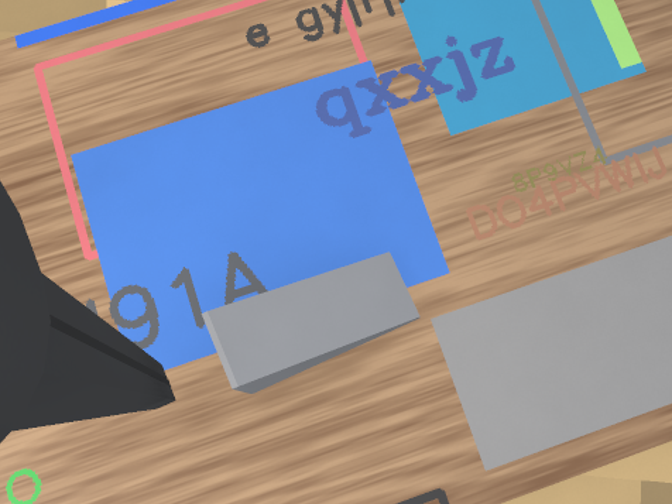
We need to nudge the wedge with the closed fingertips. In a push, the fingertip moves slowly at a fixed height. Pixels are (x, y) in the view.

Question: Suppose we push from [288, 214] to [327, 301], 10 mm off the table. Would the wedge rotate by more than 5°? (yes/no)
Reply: yes
